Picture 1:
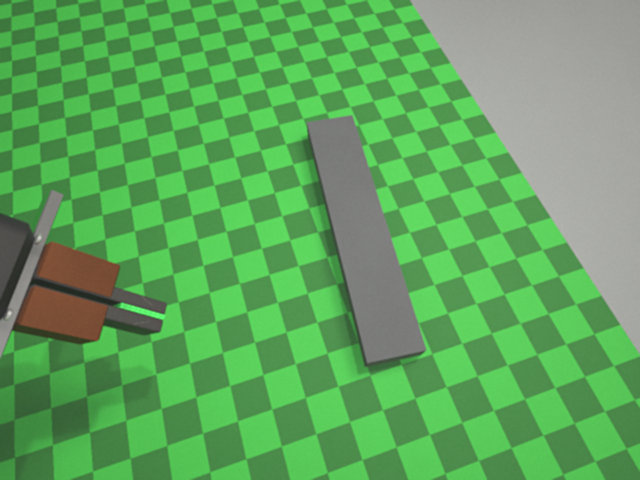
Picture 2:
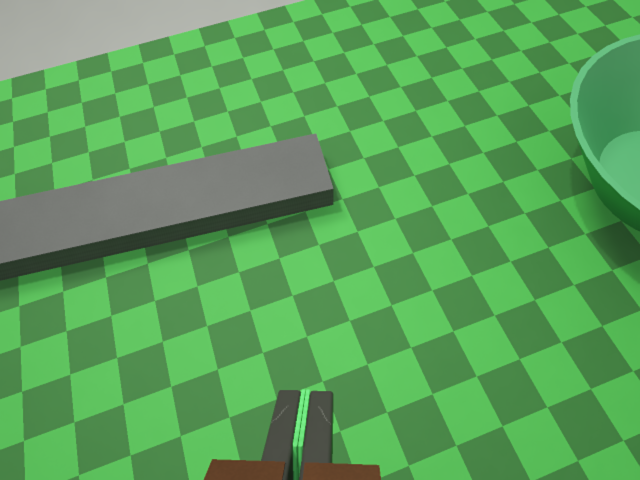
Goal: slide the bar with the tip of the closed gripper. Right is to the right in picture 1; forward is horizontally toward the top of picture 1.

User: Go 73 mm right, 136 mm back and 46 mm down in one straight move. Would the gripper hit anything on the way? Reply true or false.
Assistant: false
